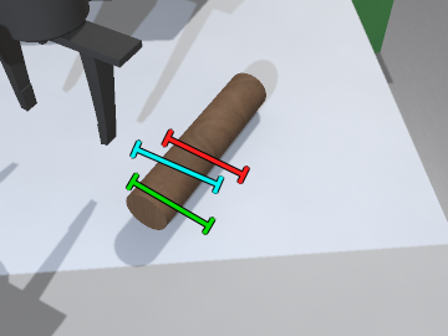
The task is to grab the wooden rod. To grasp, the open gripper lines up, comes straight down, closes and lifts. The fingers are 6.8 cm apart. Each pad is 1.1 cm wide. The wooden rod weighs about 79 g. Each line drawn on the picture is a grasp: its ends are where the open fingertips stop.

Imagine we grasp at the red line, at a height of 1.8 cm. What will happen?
It's held firmly, and lifts cleanly.
